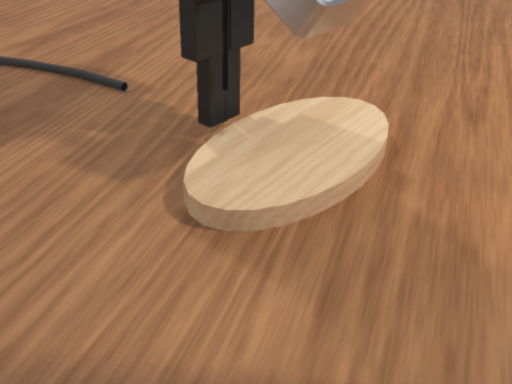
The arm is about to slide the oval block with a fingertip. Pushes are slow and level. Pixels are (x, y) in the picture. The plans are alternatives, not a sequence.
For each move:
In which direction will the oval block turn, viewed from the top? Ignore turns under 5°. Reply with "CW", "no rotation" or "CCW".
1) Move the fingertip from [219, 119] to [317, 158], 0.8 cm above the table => no rotation
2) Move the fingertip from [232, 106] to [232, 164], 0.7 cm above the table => CCW
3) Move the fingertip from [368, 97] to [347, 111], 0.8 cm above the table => no rotation
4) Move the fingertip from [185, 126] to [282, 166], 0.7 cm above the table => CCW
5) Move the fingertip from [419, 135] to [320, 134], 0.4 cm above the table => CCW
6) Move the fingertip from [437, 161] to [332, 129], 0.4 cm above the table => CCW
